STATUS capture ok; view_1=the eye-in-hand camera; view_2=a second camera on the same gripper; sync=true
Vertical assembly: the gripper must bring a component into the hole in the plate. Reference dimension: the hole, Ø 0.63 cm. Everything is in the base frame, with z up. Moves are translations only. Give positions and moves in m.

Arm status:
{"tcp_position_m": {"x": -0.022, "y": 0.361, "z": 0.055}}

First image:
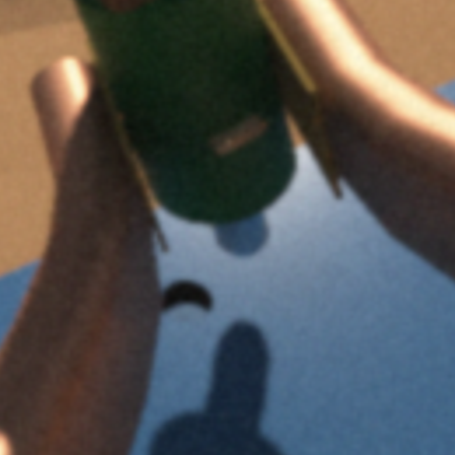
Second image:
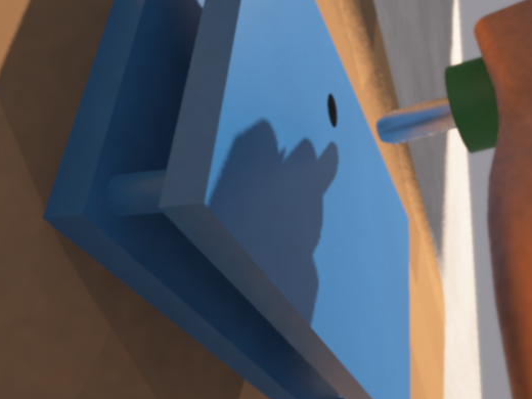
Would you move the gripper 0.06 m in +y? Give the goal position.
{"x": -0.022, "y": 0.421, "z": 0.055}
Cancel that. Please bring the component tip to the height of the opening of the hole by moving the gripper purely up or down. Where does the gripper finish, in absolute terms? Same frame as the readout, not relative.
{"x": -0.022, "y": 0.361, "z": 0.048}
